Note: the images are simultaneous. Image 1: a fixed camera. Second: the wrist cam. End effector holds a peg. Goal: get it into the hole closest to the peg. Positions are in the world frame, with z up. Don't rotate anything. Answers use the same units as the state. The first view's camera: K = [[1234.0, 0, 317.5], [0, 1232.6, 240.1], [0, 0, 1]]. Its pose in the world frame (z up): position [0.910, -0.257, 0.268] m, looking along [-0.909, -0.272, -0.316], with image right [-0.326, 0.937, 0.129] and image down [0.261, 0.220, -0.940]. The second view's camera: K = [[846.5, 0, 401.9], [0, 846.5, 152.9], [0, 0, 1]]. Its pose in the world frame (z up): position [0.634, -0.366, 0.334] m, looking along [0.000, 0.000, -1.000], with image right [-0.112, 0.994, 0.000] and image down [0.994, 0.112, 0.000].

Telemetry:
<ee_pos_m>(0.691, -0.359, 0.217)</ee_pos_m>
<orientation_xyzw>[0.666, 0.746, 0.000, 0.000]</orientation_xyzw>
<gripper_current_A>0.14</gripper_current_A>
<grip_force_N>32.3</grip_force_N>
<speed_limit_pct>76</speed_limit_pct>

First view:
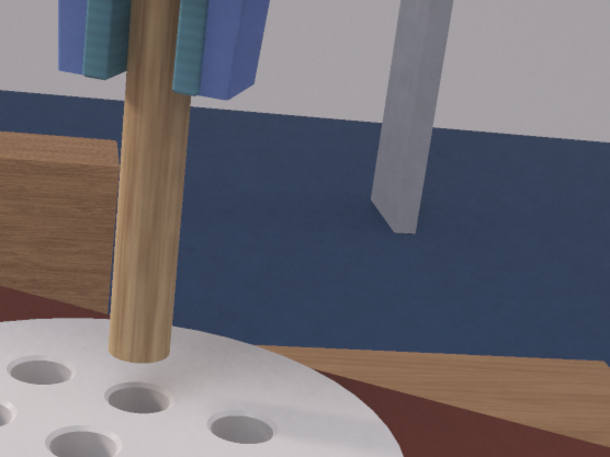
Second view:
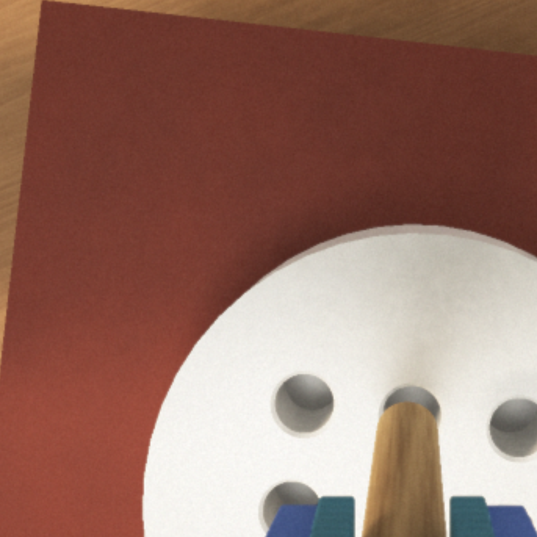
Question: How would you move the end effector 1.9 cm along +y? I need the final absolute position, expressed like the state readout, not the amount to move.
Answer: (0.691, -0.340, 0.217)
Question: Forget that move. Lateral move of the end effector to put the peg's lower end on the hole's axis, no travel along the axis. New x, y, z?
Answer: (0.691, -0.358, 0.217)
